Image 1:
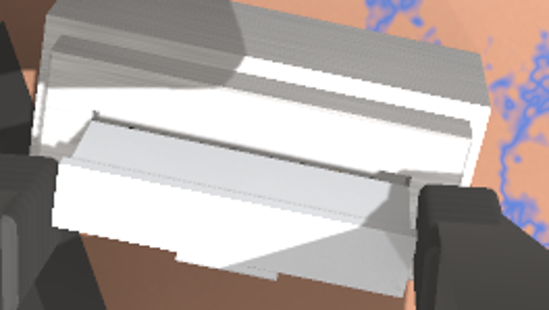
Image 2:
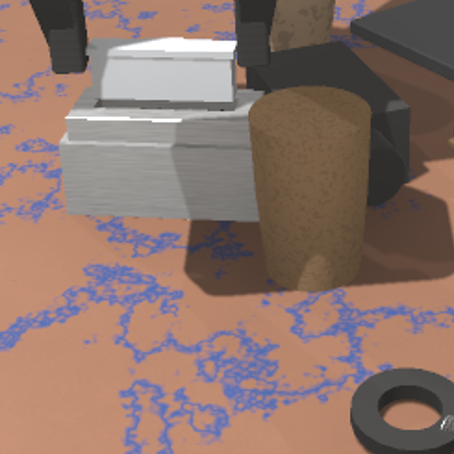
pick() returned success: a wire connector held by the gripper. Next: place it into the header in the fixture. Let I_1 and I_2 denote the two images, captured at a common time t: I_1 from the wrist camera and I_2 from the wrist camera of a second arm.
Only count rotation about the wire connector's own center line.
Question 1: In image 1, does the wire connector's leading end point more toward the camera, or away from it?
away
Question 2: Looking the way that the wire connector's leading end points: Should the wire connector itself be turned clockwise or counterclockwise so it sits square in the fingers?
counterclockwise
